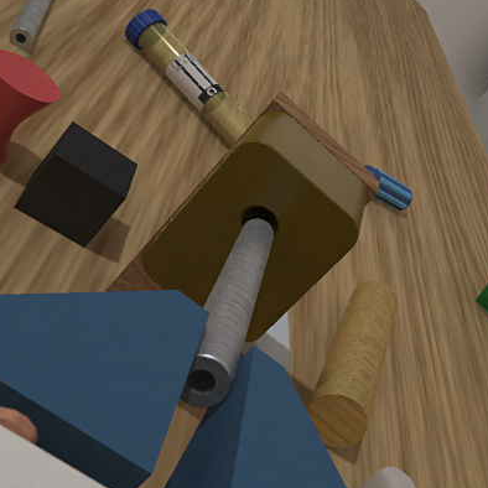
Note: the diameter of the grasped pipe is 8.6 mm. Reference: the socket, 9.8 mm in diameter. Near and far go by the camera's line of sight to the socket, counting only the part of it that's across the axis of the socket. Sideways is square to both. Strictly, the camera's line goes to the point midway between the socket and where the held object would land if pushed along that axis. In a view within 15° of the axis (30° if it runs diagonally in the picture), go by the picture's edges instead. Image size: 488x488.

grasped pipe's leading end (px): (257, 234)
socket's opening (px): (258, 224)
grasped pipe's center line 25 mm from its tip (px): (248, 257)
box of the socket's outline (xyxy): [240, 207, 276, 241]
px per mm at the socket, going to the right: 3.8
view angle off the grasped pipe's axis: 14°
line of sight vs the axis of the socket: 26°
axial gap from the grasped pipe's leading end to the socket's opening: 3.3 mm
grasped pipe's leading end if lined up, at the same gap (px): (256, 229)
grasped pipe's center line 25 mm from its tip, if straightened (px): (236, 276)
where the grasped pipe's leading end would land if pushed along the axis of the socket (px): (260, 229)
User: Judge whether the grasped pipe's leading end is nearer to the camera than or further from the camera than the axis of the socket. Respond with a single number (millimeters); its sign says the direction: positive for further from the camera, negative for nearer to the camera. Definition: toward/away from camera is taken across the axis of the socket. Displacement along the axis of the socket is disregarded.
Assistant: 1.1
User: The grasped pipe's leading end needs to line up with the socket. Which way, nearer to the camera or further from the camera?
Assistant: nearer
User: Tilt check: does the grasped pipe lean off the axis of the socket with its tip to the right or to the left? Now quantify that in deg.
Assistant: 1° left
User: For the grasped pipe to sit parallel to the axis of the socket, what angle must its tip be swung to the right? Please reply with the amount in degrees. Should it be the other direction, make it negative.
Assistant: 1
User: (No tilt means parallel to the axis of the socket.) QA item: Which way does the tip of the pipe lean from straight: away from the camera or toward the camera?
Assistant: The tip leans 13° away from the camera.
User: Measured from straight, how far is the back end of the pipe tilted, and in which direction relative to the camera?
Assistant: 13°, toward the camera
